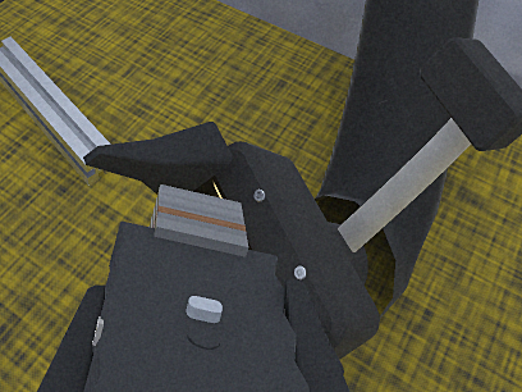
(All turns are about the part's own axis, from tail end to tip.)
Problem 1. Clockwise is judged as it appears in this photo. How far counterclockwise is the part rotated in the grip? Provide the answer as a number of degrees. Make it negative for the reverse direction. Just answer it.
-16
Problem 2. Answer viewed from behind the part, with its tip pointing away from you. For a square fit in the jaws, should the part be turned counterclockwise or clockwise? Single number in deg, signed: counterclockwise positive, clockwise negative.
16
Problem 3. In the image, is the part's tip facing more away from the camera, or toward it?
away
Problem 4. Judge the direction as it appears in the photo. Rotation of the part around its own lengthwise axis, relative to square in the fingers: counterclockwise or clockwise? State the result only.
clockwise
